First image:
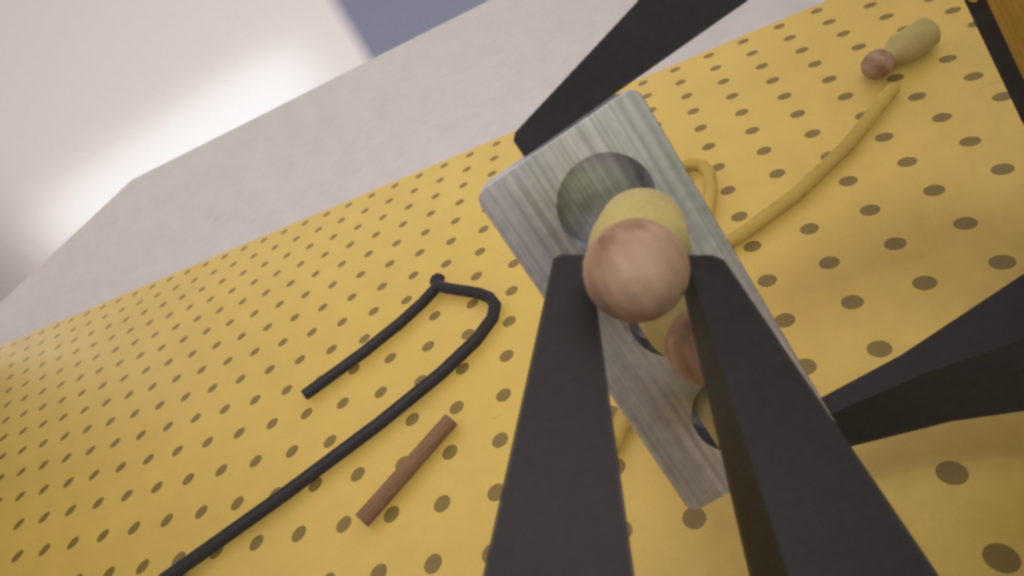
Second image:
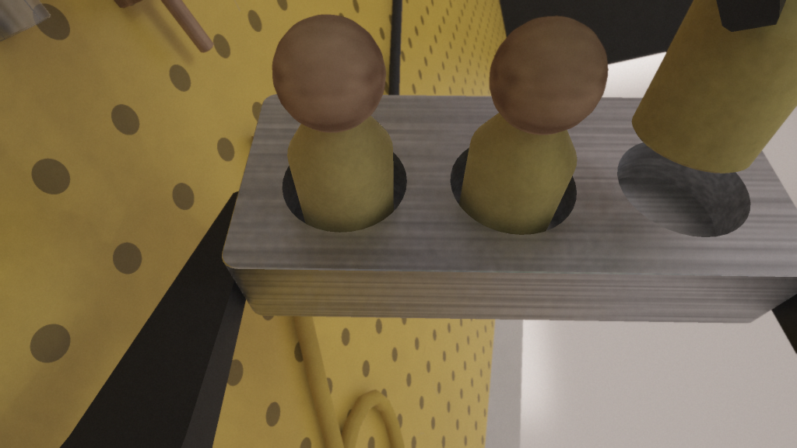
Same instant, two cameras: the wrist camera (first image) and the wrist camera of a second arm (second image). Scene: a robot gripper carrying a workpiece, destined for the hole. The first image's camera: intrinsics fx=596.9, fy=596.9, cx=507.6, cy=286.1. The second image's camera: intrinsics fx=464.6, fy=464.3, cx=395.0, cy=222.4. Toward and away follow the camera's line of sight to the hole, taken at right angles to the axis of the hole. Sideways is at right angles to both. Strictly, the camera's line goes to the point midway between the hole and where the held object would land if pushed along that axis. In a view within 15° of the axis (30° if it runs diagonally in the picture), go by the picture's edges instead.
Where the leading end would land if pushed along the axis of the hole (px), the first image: [629, 221]
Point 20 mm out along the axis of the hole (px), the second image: [765, 79]
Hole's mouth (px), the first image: [607, 203]
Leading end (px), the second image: [688, 140]

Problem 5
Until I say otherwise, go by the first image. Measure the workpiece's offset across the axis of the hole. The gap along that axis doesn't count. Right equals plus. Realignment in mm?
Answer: -4.5 mm

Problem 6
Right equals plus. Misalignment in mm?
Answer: 4.5 mm
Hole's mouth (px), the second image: [682, 184]

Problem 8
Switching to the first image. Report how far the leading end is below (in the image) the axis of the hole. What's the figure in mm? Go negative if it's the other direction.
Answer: 3.5
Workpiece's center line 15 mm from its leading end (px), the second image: [760, 28]
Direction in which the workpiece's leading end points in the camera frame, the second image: [-0.11, 0.72, 0.68]
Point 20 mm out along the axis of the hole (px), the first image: [625, 217]

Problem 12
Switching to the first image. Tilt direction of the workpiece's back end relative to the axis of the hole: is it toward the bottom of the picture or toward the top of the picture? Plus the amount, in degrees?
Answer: Down, 1°
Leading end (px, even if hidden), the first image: [641, 230]

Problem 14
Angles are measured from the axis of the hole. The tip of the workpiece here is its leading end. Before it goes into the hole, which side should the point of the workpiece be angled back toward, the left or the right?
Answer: It should be angled back toward the left.

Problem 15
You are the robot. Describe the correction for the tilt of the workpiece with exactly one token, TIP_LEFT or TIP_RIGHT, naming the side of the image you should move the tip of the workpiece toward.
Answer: TIP_LEFT
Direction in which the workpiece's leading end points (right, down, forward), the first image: [0.23, -0.27, 0.93]
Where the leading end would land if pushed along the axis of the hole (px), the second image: [650, 193]
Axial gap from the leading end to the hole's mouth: 11.3 mm

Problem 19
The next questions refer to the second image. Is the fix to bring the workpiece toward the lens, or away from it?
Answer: Away from the lens, 4.9 mm.

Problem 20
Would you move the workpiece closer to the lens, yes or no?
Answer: No
